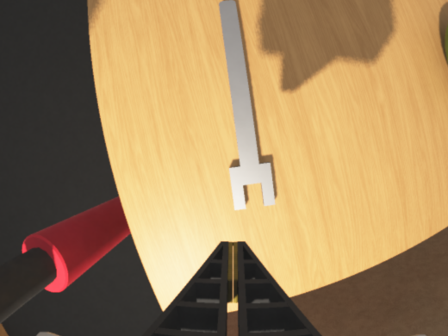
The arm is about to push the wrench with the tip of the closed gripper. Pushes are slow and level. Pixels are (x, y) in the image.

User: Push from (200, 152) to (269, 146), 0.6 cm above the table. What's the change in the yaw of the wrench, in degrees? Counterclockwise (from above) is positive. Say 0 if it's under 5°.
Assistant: 18

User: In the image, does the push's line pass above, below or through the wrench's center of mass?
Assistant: Below it

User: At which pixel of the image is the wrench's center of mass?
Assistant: (241, 107)

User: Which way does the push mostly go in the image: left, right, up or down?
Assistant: right
